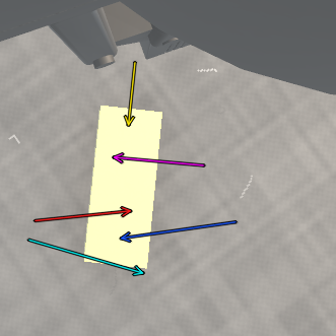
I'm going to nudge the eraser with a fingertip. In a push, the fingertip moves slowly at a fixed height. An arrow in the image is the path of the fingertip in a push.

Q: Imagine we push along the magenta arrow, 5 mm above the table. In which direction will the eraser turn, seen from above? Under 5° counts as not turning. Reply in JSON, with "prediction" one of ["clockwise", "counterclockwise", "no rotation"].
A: {"prediction": "counterclockwise"}
